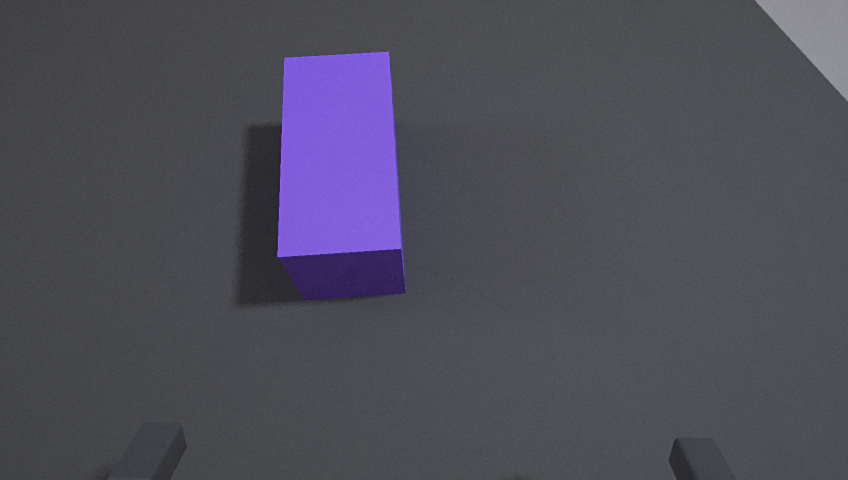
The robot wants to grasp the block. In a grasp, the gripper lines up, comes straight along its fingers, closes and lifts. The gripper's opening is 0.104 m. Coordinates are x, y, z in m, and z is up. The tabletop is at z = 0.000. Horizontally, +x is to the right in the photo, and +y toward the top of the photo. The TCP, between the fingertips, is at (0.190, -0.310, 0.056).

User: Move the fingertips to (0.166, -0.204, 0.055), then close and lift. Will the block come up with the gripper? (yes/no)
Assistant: no

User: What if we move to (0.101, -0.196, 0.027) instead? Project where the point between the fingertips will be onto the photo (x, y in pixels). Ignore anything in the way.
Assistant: (166, 96)
